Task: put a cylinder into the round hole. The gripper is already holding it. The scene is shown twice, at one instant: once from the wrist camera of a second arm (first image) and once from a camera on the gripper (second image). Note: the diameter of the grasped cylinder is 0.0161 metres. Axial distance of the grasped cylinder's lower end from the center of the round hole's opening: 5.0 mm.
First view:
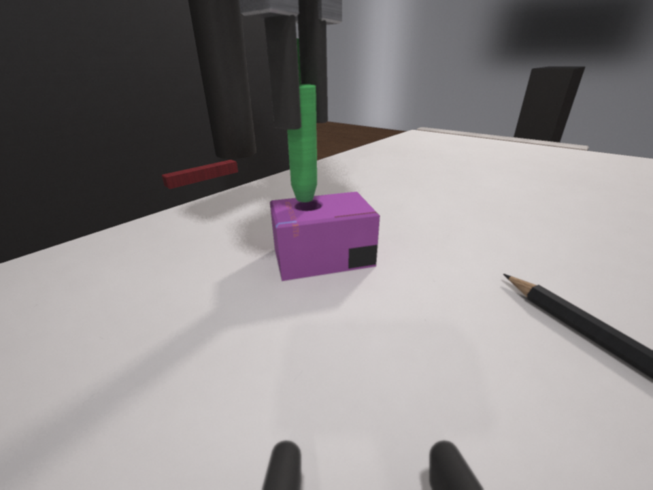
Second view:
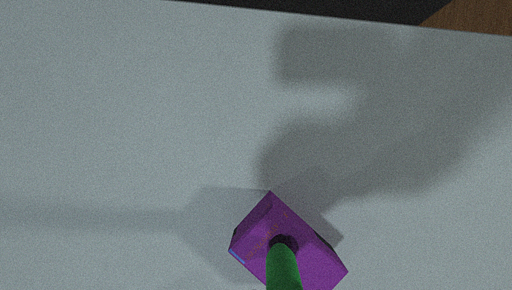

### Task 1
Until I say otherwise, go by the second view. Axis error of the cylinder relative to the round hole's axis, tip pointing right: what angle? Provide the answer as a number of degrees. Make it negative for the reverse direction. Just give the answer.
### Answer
1

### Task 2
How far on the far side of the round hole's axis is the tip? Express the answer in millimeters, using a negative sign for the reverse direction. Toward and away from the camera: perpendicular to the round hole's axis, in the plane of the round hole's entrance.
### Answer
-0.8

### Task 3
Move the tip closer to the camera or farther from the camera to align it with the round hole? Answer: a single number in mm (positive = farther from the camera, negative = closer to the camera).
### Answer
0.8

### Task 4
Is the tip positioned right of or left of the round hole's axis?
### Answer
Left

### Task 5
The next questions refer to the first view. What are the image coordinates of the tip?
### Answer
[304, 198]

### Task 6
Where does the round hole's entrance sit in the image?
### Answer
[307, 205]

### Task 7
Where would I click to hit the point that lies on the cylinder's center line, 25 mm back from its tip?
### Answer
[303, 158]

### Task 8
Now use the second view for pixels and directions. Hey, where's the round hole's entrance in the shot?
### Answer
[282, 248]

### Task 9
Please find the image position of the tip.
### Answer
[279, 252]

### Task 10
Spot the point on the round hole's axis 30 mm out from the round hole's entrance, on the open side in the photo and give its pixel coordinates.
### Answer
[288, 277]

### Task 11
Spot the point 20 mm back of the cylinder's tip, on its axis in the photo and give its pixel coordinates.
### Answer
[282, 272]

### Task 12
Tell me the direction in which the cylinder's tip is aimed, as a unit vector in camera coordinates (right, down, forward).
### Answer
[0.03, -0.04, 1.00]

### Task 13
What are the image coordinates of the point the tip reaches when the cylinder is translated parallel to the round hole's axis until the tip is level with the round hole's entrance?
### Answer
[279, 248]

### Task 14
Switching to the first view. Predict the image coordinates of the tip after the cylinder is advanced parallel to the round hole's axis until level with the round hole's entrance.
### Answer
[305, 206]

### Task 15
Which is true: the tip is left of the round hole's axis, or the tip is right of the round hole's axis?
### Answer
Left
